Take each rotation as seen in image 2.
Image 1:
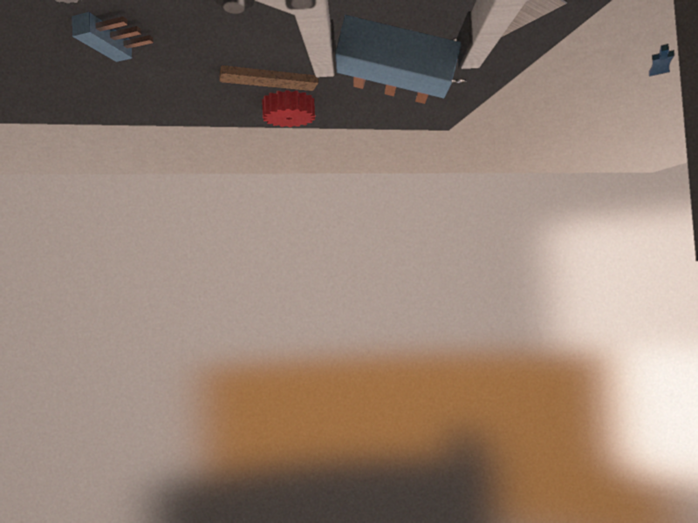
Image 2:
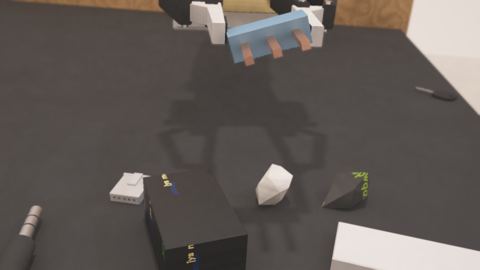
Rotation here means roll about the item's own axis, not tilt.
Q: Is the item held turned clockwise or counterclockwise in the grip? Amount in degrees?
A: 17 deg counterclockwise
